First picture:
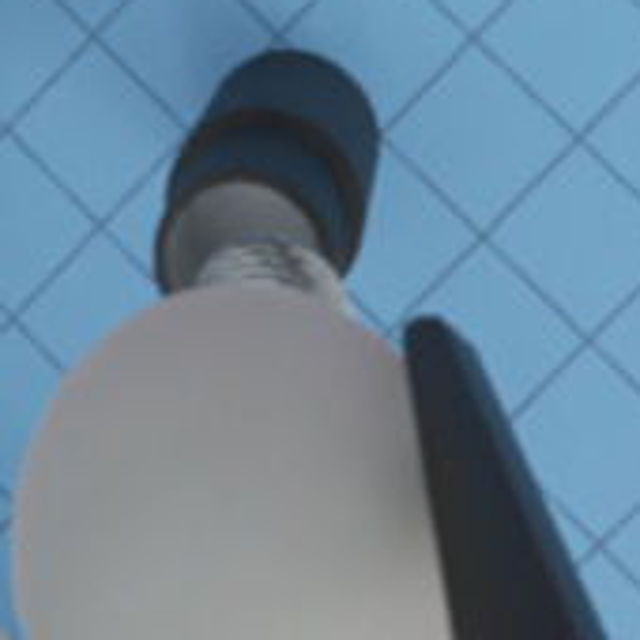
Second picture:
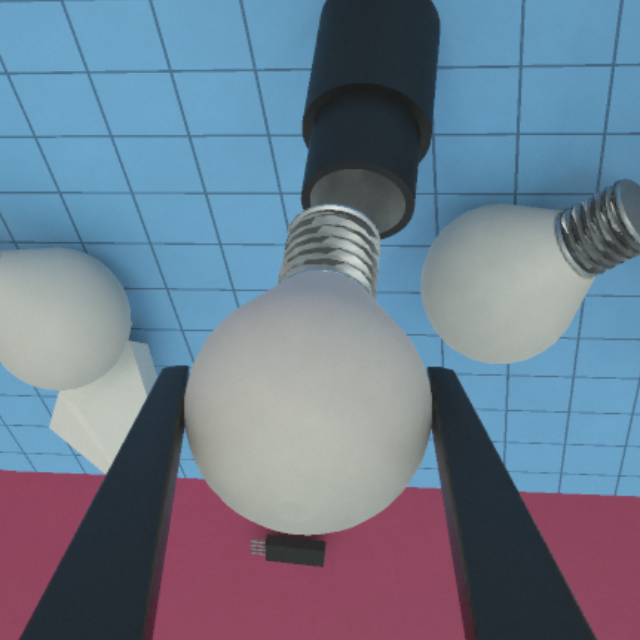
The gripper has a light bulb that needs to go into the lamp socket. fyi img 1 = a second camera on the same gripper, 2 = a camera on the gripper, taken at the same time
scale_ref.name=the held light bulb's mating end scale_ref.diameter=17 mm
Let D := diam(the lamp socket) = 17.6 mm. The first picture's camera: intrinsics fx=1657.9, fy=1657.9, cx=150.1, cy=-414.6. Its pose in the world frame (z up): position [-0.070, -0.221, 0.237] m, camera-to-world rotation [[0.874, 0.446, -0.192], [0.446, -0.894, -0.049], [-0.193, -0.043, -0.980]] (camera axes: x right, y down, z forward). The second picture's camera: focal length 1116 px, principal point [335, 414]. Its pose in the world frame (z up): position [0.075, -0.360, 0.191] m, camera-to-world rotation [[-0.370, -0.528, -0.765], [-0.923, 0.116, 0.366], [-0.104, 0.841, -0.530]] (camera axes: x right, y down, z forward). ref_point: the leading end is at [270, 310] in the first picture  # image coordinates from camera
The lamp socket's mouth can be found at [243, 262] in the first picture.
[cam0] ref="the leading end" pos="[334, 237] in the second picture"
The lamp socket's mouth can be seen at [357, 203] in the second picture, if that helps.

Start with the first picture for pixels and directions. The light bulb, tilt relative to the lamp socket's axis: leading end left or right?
Left

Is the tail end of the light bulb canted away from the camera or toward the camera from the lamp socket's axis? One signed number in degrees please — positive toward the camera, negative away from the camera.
-3.1
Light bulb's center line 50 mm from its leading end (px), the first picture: [235, 626]
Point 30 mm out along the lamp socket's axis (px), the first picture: [199, 376]
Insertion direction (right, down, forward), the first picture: [0.19, 0.04, 0.98]
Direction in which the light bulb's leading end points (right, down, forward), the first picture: [0.12, -0.04, 0.99]
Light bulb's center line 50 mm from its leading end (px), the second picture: [299, 468]
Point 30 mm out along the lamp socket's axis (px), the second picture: [340, 334]
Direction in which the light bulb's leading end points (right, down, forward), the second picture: [0.10, -0.78, 0.62]
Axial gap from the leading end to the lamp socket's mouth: 11.6 mm
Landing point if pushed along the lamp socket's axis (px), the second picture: [341, 189]
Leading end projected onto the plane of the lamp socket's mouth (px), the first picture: [282, 270]

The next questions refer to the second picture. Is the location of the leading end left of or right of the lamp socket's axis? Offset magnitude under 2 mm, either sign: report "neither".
Left
